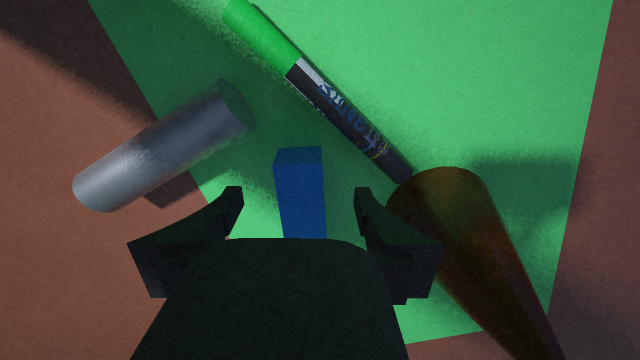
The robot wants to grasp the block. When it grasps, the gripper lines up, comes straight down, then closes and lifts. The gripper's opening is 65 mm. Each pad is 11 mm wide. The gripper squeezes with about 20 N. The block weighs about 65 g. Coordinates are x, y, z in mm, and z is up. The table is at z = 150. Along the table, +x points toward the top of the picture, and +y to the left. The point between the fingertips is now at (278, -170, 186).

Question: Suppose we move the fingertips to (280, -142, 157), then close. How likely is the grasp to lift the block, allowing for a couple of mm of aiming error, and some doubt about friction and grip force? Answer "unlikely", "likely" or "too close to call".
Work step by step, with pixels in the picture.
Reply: Open fingertips: (213, 170) and (307, 171)
Their height above the table: 7 mm
Way in: a finger hits the block at (321, 179).
Answer: unlikely

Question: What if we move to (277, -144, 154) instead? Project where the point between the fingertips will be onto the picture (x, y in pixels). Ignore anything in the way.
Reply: (265, 173)

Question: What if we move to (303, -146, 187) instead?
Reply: (252, 156)

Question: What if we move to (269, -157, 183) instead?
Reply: (278, 205)
